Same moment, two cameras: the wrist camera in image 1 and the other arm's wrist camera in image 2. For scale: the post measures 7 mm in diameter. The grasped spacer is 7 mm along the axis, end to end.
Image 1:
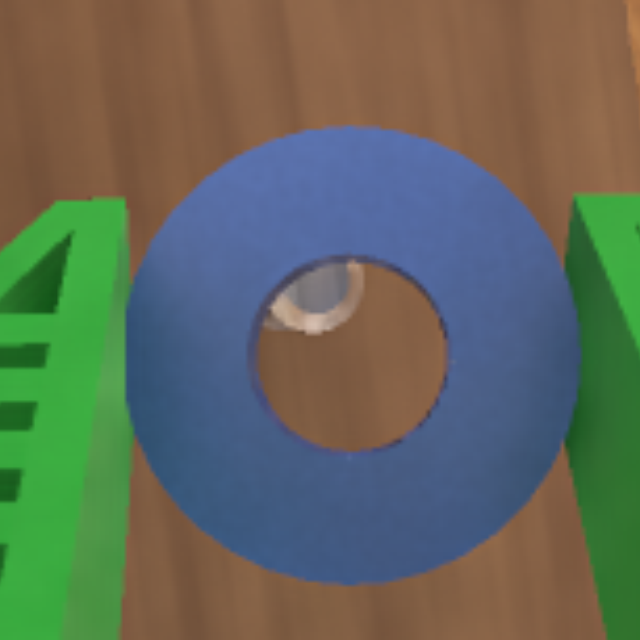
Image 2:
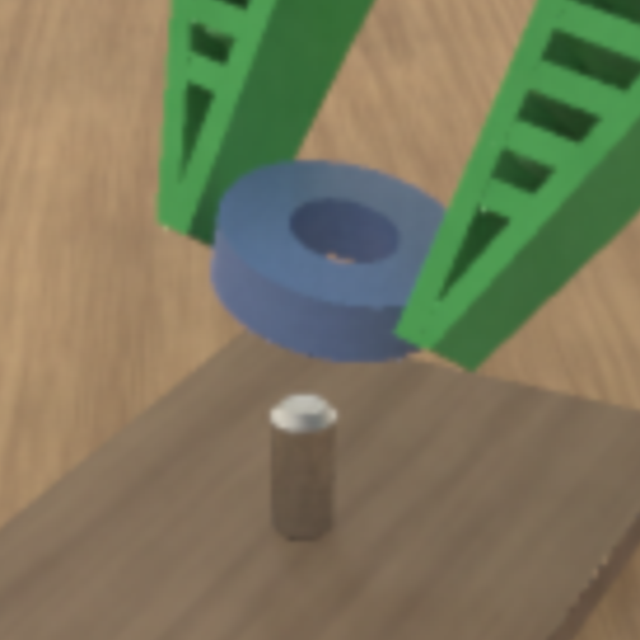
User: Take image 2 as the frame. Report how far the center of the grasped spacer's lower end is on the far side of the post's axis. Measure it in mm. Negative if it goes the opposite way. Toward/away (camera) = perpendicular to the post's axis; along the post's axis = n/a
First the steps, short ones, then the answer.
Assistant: Leading end at (332, 287), post at (303, 404)
Gap along the axis ≈ 11.3 mm
Pushed straight on, it lands at (330, 387)
Its miss has a component of 17.2 px further from the camera
Scale that way ≈ 4.43 px/mm
Offset = 17.2 / 4.43 = 3.9 mm
Final answer: 3.9
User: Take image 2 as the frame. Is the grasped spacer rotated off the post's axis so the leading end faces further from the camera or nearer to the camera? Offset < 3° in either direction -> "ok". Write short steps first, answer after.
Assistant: If it were straight, the grasped spacer would be seen about 66° from end-on
It's seen about 57° from end-on
Its rear end leans 66 - 57 = 9° nearer to the camera, so its leading end points further from the camera
Final answer: Further
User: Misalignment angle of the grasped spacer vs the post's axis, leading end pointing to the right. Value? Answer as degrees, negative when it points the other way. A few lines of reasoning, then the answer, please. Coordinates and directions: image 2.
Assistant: Leading end at (332, 287)
10 mm back along its center line: (351, 202)
If it were straight, that would be at (333, 193)
The difference has a component of 17.2 px to the right
At about 10.07 px/mm, that's 17.2 / 10.07 = 1.7 mm
Its rear end leans asin(1.7 / 10) = 10° that way, so its leading end points to the left
Final answer: -10
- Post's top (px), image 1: (316, 280)
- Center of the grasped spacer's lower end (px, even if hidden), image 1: (351, 356)
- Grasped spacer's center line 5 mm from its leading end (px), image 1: (348, 355)
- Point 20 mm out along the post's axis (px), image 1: (386, 273)
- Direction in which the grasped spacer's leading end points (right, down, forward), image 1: [0.10, 0.01, 0.99]
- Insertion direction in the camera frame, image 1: [-0.14, -0.03, 0.99]
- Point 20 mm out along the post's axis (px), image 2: (304, 221)
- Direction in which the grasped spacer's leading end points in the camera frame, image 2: [-0.14, 0.67, 0.73]
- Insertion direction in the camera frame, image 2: [0.02, 0.80, 0.60]
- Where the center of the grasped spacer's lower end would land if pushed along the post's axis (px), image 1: (315, 352)
